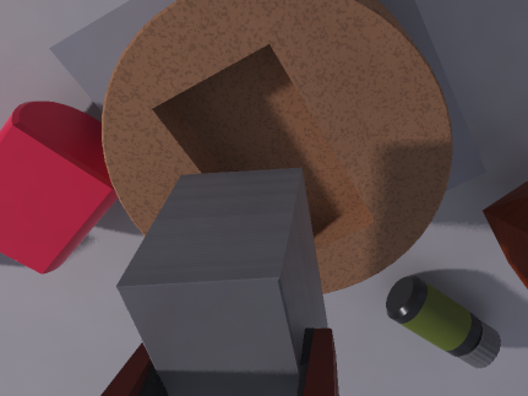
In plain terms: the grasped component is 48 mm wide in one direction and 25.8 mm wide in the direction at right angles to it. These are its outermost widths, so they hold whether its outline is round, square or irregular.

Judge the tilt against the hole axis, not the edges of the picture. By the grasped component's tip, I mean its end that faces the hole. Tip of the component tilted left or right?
Right

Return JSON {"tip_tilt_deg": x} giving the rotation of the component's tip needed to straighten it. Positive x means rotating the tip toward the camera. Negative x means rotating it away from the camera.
{"tip_tilt_deg": -5}

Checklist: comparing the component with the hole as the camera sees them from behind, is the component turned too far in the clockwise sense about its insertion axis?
Yes

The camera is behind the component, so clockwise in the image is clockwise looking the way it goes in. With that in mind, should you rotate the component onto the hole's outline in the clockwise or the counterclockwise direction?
Rotate it in the counterclockwise direction.

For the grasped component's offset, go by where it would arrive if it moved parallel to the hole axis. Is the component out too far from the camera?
Yes
